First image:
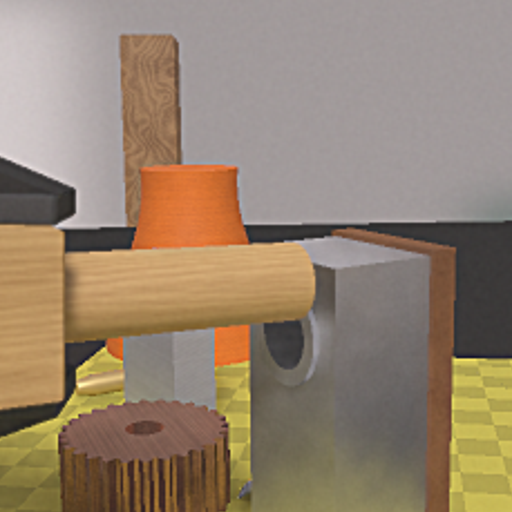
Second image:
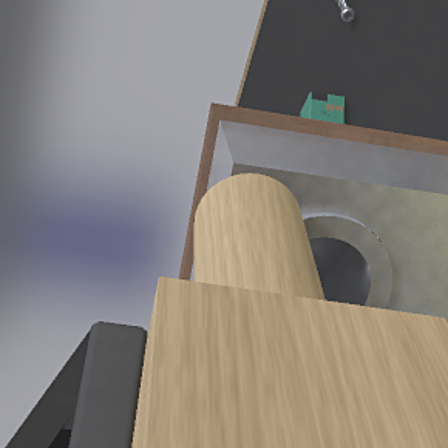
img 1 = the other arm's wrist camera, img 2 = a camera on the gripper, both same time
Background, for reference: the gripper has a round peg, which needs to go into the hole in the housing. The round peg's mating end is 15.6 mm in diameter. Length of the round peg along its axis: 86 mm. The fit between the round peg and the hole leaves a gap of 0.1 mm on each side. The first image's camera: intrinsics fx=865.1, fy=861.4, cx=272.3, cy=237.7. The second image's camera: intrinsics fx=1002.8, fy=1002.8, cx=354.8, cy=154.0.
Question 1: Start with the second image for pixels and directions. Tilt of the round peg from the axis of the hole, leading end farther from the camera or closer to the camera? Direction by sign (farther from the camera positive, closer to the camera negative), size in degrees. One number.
-1
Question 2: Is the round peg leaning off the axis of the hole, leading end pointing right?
yes
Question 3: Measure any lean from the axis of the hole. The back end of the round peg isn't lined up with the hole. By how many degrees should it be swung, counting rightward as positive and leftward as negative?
+3°
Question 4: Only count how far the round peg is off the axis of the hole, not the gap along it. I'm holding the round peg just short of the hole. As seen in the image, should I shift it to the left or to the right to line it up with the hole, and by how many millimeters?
To the right, 7 mm
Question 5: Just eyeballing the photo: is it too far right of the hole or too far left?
It's too far left.
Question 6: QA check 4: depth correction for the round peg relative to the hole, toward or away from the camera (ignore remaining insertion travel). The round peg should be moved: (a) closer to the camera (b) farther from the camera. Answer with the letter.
b
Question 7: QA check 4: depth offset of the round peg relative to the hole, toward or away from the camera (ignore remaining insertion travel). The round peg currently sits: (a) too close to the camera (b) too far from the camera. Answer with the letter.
a
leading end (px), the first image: (294, 281)
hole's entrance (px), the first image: (283, 333)
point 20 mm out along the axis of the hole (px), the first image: (200, 348)
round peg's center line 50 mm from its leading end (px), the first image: (45, 299)
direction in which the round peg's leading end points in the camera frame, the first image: [0.86, -0.04, 0.50]
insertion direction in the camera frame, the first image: [0.85, -0.09, 0.53]
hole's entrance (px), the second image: (321, 285)
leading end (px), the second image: (248, 224)
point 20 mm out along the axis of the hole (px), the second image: (346, 345)
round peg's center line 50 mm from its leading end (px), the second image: (275, 417)
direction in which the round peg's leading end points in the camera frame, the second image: [-0.15, -0.31, 0.94]
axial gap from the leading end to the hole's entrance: 3 mm
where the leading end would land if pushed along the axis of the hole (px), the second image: (246, 215)
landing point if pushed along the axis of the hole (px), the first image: (308, 279)
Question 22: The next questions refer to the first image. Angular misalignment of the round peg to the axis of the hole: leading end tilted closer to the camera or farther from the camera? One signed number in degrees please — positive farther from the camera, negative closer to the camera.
-1
